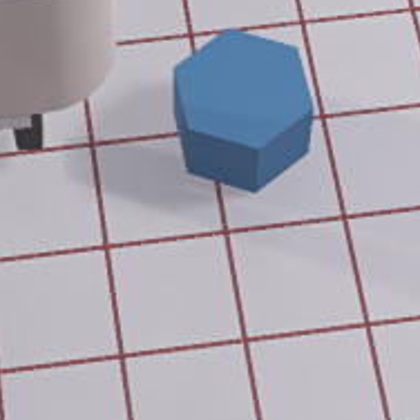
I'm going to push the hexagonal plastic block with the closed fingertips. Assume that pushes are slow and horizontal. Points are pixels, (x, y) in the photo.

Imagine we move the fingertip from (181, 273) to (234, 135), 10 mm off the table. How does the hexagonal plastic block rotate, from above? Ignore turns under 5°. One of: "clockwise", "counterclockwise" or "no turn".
no turn
